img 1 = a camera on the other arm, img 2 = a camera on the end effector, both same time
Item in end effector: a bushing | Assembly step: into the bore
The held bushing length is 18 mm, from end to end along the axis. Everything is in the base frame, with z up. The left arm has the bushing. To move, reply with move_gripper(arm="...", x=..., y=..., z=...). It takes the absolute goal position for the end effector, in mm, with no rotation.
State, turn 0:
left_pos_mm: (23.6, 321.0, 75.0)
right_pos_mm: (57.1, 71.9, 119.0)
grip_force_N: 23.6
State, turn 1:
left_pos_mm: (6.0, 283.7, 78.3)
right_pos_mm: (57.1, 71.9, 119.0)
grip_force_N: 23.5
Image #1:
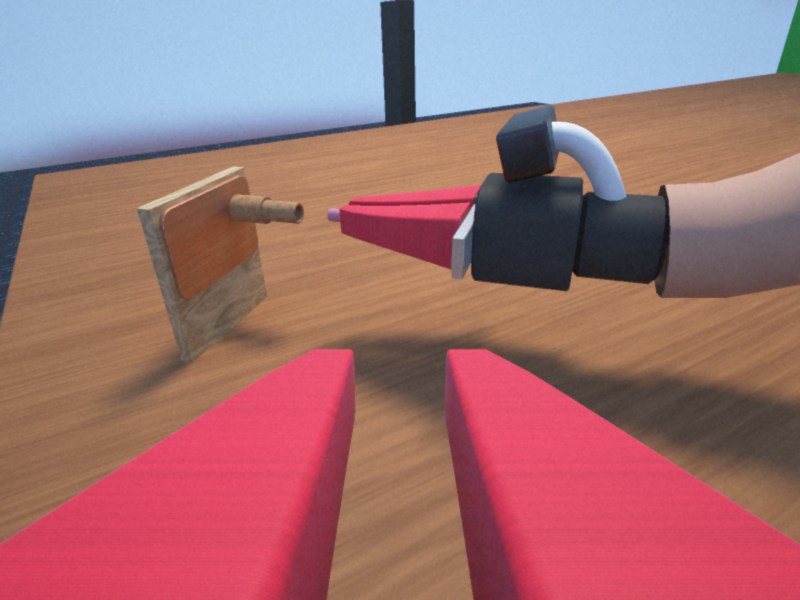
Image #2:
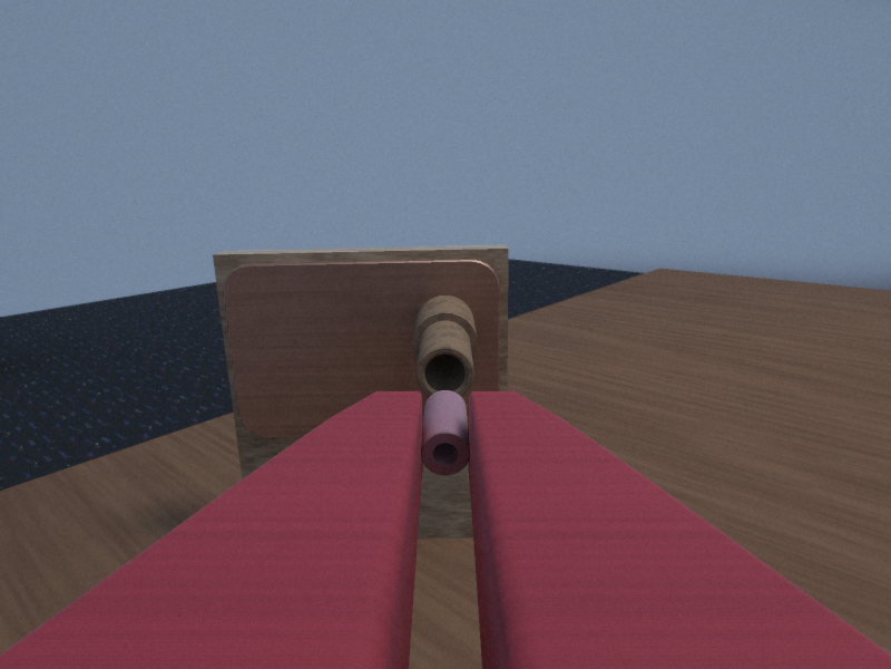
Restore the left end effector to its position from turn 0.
move_gripper(arm="left", x=23.6, y=321.0, z=75.0)

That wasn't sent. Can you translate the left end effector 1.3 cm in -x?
move_gripper(arm="left", x=-7.0, y=283.7, z=78.3)
